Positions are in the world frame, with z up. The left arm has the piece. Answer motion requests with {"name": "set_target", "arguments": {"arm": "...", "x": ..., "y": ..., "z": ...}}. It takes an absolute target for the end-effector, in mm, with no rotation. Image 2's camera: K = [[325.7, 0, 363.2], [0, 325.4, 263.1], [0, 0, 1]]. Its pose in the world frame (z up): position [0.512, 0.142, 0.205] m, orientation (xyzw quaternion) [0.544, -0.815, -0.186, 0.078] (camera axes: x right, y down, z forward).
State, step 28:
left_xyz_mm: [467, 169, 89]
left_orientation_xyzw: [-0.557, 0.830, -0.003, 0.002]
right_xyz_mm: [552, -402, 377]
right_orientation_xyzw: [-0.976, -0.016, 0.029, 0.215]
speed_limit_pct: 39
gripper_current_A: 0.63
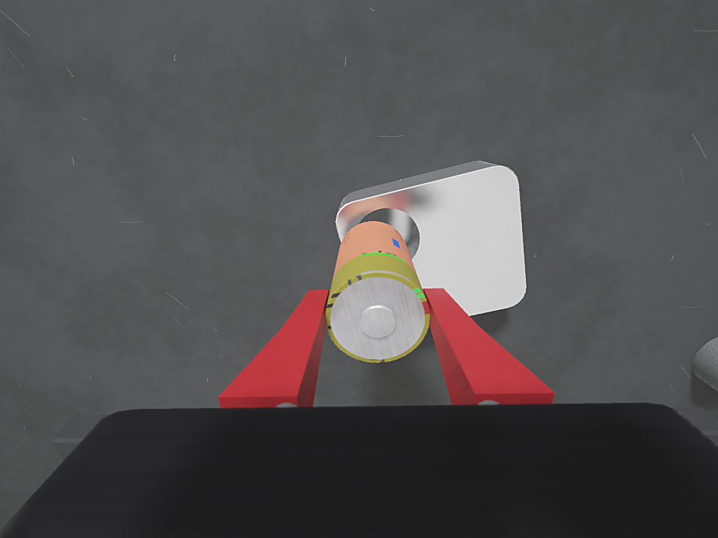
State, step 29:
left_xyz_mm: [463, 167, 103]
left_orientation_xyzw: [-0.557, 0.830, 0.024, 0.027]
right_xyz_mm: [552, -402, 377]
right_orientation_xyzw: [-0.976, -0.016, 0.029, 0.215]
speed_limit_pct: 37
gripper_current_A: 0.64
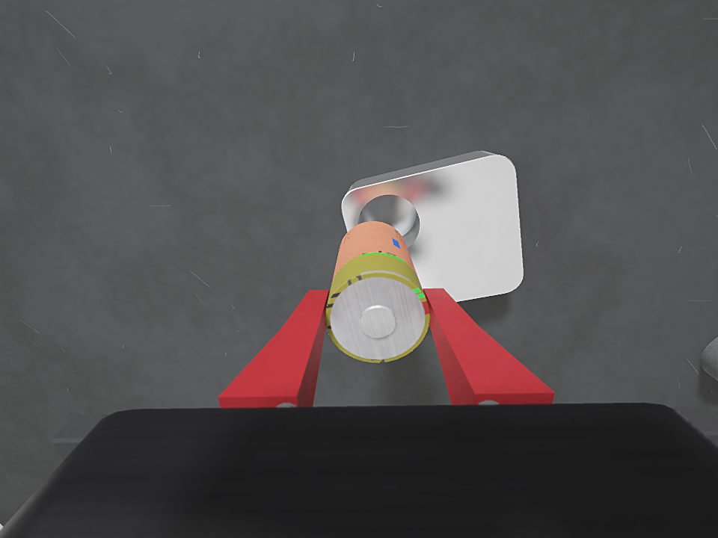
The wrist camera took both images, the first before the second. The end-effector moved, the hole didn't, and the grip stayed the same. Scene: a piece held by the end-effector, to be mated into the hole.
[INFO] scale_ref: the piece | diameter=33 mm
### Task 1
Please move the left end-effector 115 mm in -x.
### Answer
{"name": "set_target", "arguments": {"arm": "left", "x": 348, "y": 167, "z": 103}}

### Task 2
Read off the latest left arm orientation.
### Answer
[-0.557, 0.830, 0.024, 0.027]
